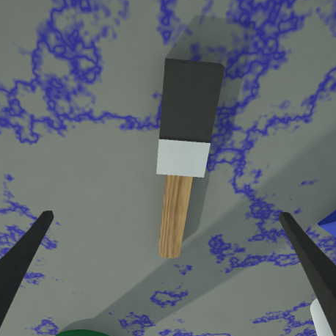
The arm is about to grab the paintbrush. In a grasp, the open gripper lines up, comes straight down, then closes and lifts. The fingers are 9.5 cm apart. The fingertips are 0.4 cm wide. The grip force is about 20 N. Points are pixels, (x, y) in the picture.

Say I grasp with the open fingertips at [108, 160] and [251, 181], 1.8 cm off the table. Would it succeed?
No
